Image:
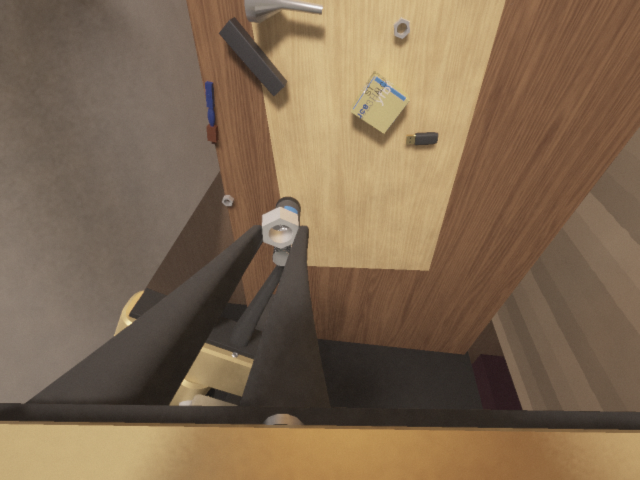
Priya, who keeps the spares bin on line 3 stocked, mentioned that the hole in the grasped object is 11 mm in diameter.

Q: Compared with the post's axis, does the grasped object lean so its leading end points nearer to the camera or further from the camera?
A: nearer

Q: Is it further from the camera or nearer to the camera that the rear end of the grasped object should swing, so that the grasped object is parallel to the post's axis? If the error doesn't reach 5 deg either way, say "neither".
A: nearer

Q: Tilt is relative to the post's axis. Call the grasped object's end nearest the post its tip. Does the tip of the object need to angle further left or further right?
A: Further right

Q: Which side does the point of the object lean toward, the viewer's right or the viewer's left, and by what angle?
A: The viewer's left, 6°

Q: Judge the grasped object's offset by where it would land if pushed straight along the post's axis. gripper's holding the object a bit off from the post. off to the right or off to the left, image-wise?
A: to the left

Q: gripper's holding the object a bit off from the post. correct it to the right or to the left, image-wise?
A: to the right

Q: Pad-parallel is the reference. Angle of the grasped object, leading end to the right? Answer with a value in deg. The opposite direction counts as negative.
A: -7

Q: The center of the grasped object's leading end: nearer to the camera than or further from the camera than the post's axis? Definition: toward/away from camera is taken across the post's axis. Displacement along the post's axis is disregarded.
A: nearer

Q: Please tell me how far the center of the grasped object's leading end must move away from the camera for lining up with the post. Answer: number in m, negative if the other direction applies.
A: 0.022

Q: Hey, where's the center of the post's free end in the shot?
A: (281, 258)

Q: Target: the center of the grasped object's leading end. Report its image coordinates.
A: (280, 222)

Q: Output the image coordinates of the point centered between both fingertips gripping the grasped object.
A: (281, 231)

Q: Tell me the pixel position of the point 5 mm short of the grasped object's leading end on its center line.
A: (280, 229)

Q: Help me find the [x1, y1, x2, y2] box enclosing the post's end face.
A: [272, 250, 291, 266]

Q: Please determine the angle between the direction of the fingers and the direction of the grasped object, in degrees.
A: 25 deg

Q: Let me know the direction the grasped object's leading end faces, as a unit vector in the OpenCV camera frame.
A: [-0.12, -0.68, 0.72]

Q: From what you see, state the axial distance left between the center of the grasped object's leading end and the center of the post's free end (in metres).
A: 0.002 m
